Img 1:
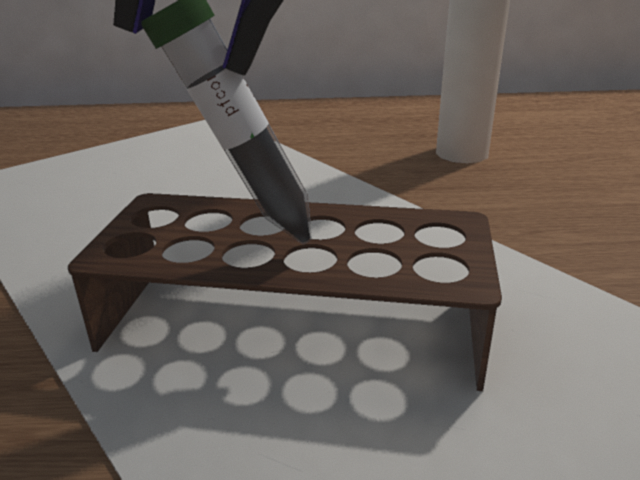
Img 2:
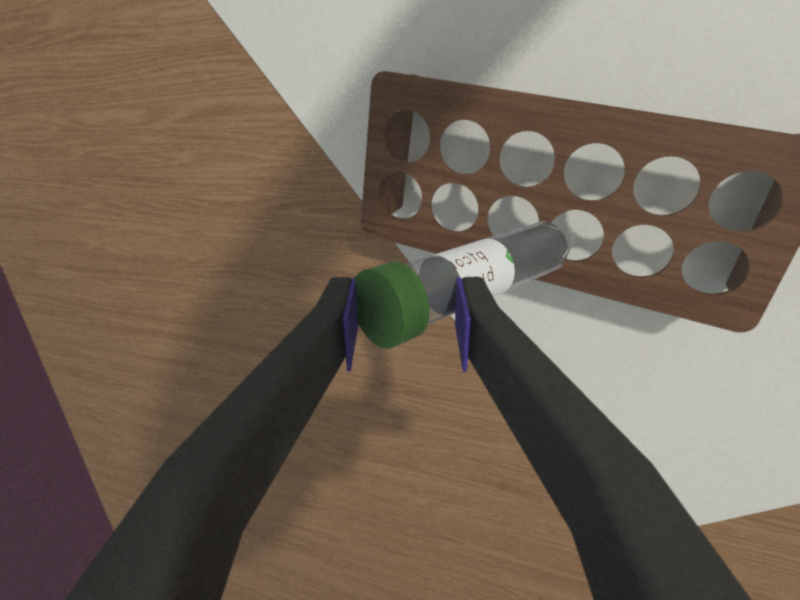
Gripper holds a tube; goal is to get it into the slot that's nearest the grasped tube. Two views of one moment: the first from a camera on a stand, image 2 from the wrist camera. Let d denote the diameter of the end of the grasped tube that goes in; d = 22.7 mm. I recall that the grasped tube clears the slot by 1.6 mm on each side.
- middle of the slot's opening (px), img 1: [310, 257]
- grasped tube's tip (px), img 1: [306, 240]
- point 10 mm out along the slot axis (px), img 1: [309, 239]
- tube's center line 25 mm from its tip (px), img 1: [281, 197]
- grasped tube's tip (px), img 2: [569, 237]
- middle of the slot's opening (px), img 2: [574, 236]
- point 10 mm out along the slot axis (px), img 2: [572, 242]
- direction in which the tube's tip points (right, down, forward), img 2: [0.75, -0.28, 0.60]
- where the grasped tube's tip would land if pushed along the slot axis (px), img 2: [571, 232]
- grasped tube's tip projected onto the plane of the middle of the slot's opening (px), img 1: [307, 255]

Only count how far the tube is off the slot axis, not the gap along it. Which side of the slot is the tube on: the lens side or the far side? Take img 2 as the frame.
the lens side

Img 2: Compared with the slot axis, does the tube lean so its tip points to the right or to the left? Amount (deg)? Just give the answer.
26° right

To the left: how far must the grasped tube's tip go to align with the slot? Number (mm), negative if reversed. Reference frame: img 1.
-2
